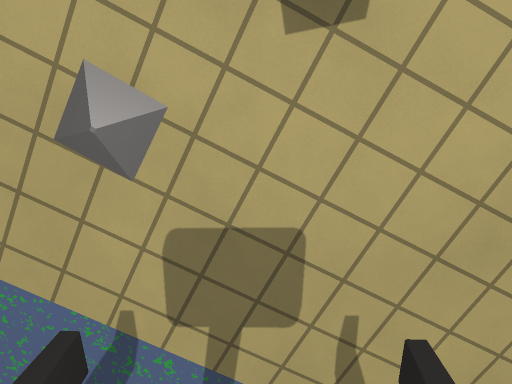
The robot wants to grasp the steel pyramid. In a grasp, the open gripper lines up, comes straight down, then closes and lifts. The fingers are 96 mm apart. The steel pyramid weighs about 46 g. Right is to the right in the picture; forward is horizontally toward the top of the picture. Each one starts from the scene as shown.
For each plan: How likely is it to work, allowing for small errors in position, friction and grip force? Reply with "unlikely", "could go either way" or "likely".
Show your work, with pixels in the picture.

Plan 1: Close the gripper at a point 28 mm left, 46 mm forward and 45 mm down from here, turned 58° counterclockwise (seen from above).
Open fingertips: (123, 261) and (237, 52)
Their height above the table: 8 mm
Way in: clear.
Between the pads: nothing. They close 15 mm to the side of it.
Answer: unlikely

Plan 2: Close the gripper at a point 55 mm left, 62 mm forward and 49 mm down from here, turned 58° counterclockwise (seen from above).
Open fingertips: (61, 222) and (159, 3)
Their height above the table: 4 mm
Way in: clear.
The fingers overlap it by 10 mm from their tips.
They meet a corner or a slope.
That's too steep for friction to hold.
Answer: unlikely
